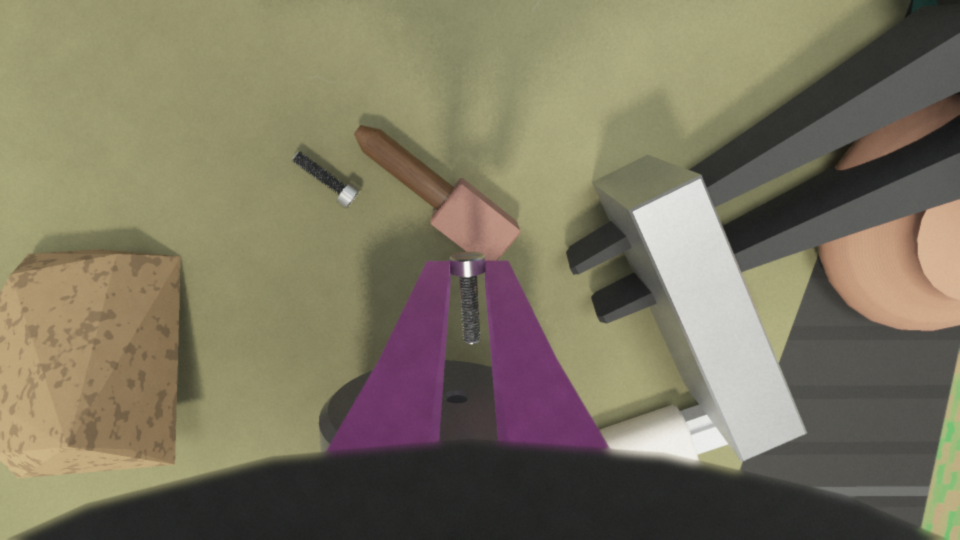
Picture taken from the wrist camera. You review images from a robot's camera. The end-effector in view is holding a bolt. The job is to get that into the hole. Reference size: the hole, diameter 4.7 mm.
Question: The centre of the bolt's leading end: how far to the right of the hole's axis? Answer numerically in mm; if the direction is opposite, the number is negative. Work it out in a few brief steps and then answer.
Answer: Leading end at [471, 340], hole at [457, 396]
Gap along the axis ≈ 11.9 mm
Pushed straight in, it lands at [472, 389]
Its miss has a component of 15.0 px right
Scale that way ≈ 4.49 px/mm
Offset = 15.0 / 4.49 = 3.3 mm
Answer: +3.3

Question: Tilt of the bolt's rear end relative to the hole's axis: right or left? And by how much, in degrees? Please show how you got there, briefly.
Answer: Leading end at [471, 340]
10 mm back along its center line: [469, 297]
If it were straight, that would be at [471, 297]
The difference has a component of 2.3 px left
At about 4.63 px/mm, that's 2.3 / 4.63 = 0.5 mm
Its rear end leans asin(0.5 / 10) = 3° that way, so its leading end points right
Answer: 3 degrees left

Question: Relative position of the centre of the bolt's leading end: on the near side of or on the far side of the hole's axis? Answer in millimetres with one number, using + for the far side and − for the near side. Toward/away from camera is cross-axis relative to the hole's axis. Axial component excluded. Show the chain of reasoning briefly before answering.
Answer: Leading end at [471, 340], hole at [457, 396]
Gap along the axis ≈ 11.9 mm
Pushed straight in, it lands at [472, 389]
Its miss has a component of 6.5 px to the far side
Scale that way ≈ 2.01 px/mm
Offset = 6.5 / 2.01 = 3.2 mm
Answer: +3.2

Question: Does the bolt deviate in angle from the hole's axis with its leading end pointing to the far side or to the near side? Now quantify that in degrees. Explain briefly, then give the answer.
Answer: If it were straight, the bolt would be seen about 68° from end-on
It's seen about 68° from end-on
Its rear end leans 68 - 68 = 0°
Answer: 0 degrees

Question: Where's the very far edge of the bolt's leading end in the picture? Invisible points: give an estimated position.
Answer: [471, 337]

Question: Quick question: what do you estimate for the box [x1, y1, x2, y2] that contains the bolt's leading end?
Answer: [462, 337, 480, 343]

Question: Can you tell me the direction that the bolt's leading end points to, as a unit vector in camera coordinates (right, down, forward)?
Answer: [0.05, 0.96, 0.27]

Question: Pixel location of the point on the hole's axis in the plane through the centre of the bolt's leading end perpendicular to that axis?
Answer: [456, 346]

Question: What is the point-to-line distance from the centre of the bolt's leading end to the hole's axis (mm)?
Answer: 4.6
